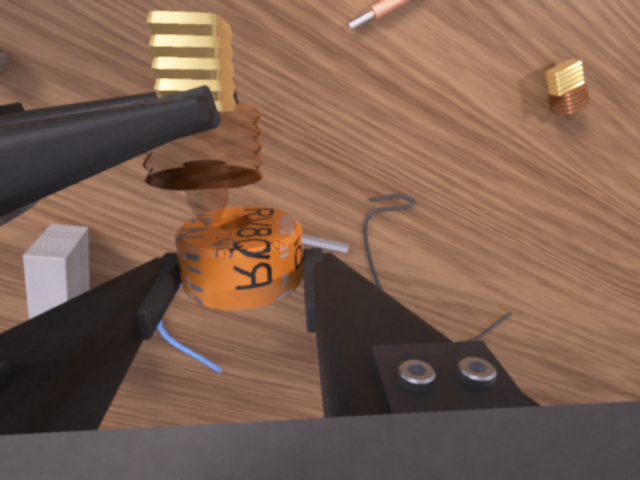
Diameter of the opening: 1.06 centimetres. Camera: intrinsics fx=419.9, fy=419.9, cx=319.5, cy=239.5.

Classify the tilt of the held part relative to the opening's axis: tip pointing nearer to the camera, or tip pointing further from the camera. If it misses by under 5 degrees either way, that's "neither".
neither
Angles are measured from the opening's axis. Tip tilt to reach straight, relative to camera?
2° away from the camera.
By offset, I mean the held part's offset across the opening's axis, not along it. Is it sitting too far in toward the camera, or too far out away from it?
Too far in toward the camera
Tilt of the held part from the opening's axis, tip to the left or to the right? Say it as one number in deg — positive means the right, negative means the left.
-2
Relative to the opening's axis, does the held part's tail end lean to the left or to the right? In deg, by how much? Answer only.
Right, 2 degrees
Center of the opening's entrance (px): (232, 221)
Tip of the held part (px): (209, 220)
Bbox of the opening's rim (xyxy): [212, 215, 251, 229]
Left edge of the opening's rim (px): (212, 223)
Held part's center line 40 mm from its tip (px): (194, 36)
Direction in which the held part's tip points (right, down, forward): [-0.02, 0.93, 0.37]
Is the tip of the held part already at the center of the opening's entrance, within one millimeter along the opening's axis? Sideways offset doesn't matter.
No
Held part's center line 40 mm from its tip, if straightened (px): (187, 36)
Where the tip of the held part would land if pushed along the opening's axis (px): (212, 244)
